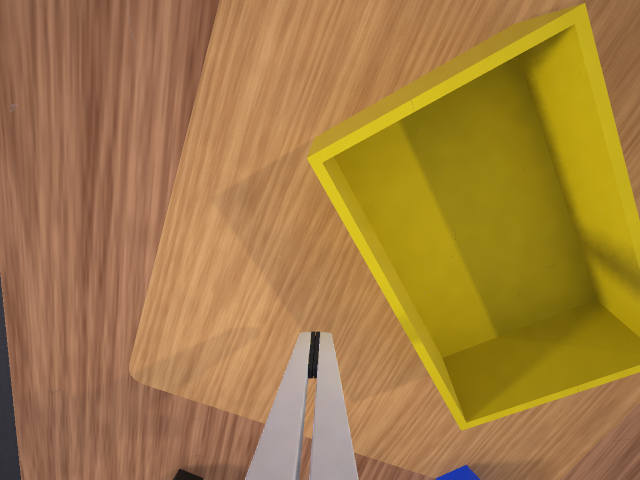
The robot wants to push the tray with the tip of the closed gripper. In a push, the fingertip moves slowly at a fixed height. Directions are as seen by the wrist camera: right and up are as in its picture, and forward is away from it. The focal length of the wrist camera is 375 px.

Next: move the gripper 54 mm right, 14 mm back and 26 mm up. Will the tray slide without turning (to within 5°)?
Yes.

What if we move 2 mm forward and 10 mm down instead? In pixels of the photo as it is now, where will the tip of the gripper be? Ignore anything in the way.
(316, 355)

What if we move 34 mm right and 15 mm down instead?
(388, 369)

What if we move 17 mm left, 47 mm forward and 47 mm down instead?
(287, 395)

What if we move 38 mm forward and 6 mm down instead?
(316, 330)

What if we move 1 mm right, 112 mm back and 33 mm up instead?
(316, 308)

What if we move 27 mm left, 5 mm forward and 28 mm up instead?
(259, 275)
